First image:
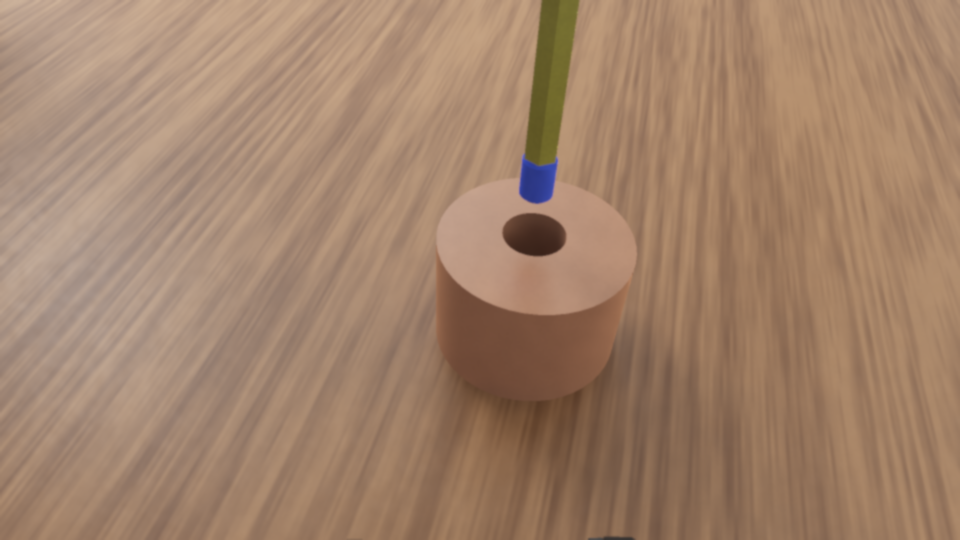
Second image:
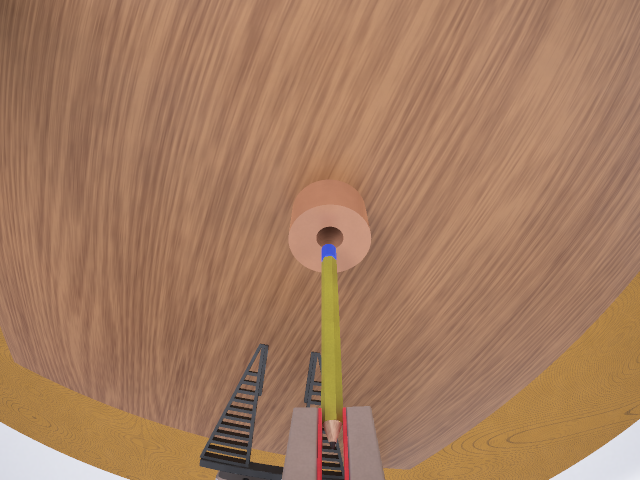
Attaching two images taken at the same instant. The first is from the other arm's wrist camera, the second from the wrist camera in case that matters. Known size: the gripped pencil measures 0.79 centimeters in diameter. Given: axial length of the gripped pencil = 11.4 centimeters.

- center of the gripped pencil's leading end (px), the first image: x=535, y=195
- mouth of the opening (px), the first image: x=534, y=234
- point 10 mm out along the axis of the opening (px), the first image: x=538, y=202
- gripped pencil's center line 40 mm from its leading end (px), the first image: x=556, y=34
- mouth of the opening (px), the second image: x=329, y=238
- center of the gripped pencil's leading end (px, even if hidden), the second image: x=328, y=248
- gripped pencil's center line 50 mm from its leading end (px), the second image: x=330, y=314
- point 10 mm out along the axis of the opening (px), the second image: x=330, y=248
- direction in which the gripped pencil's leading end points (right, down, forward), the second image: [0.01, -0.57, 0.82]
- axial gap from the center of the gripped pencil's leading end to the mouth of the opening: 11.5 mm
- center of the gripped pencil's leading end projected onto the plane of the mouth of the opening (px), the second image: x=328, y=237
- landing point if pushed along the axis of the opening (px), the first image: x=530, y=232

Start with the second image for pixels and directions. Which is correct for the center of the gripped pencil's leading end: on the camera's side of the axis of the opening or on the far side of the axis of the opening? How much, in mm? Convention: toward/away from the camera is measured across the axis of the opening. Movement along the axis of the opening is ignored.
camera's side, 0.7 mm

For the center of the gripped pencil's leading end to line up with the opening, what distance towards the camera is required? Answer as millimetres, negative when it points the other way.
-0.7
